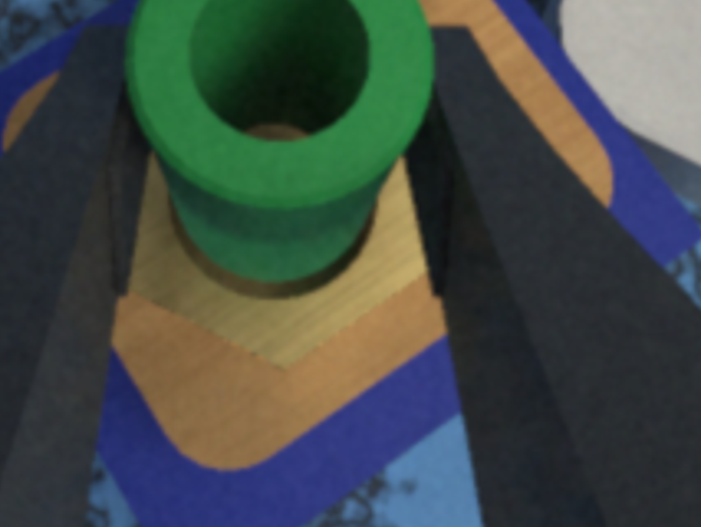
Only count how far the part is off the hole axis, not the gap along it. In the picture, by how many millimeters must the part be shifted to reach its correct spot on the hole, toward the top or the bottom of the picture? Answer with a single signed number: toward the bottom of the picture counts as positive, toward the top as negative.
+1 mm
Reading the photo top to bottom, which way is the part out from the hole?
Toward the top
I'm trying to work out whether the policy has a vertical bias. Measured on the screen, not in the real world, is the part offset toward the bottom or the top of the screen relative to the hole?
Top
